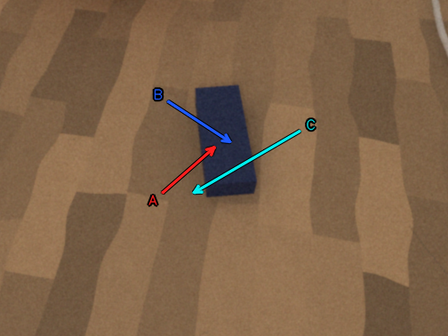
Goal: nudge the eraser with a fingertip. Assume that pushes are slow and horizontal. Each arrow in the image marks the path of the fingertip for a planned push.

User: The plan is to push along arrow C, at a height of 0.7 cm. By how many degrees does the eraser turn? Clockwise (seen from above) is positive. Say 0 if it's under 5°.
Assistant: 45
